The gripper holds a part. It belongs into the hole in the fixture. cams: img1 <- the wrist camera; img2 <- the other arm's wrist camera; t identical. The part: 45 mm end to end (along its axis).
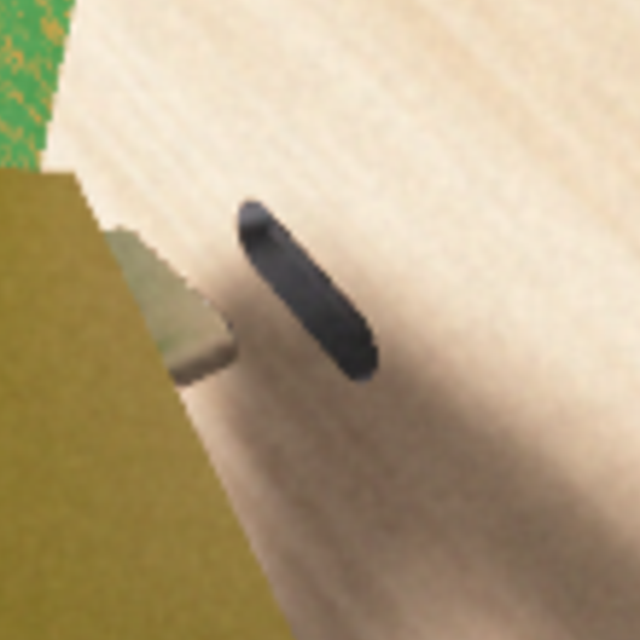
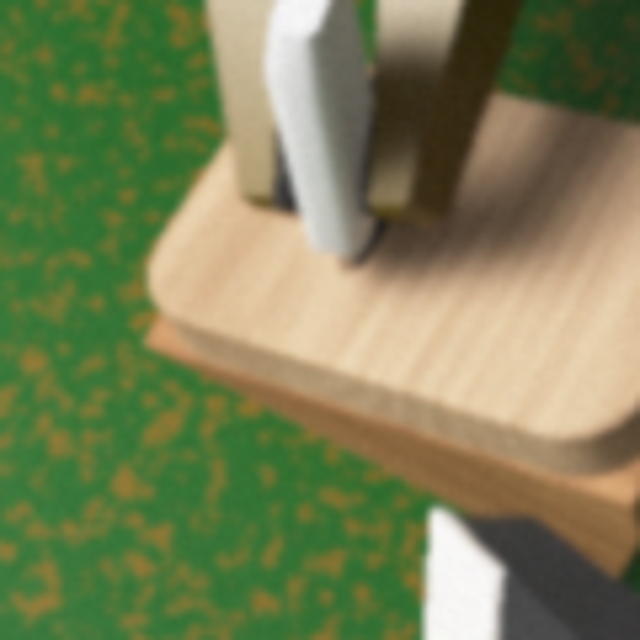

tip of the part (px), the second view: (355, 244)
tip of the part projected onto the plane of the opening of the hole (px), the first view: (255, 264)

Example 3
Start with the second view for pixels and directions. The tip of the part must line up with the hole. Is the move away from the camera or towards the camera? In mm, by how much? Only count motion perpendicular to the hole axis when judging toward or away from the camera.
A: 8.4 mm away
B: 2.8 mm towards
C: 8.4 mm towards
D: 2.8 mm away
D

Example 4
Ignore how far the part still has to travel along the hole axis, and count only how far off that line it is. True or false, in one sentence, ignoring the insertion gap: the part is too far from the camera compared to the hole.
False, it is not too far from the camera.

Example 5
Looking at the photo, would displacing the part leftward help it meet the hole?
No

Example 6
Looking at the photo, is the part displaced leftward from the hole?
Yes
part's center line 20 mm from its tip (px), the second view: (334, 146)

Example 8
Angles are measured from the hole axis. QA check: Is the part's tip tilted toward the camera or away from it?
The tip is tilted 7.9° away from the camera.

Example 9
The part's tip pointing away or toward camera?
away
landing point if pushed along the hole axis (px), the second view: (364, 262)
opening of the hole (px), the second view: (365, 242)
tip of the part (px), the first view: (179, 290)
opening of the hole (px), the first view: (304, 288)
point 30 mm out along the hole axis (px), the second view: (289, 80)

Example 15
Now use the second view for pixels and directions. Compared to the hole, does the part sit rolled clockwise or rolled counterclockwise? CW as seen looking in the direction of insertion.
counterclockwise

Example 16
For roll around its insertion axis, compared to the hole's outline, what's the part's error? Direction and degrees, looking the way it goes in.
Counterclockwise 11.8°
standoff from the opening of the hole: 3.5 mm
